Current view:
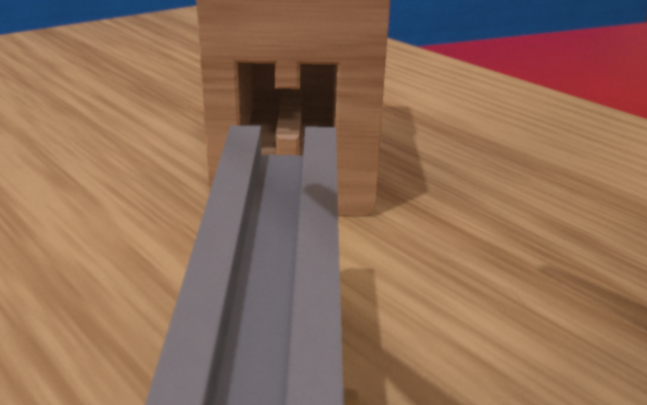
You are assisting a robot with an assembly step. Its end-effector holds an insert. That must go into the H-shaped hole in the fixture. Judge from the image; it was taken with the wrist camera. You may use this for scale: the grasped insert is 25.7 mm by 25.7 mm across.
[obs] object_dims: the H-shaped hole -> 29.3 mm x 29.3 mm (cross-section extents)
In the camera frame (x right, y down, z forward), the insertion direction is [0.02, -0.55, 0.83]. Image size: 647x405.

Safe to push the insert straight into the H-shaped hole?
Yes. It's lined up and straight, so push it straight in.
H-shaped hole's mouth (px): (287, 113)
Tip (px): (283, 175)
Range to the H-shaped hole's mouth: 22.7 cm
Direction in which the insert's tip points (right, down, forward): [0.02, -0.55, 0.83]
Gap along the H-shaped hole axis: 43.9 mm
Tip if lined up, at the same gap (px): (279, 173)
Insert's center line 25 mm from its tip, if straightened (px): (277, 221)
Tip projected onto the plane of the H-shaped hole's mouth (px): (290, 114)
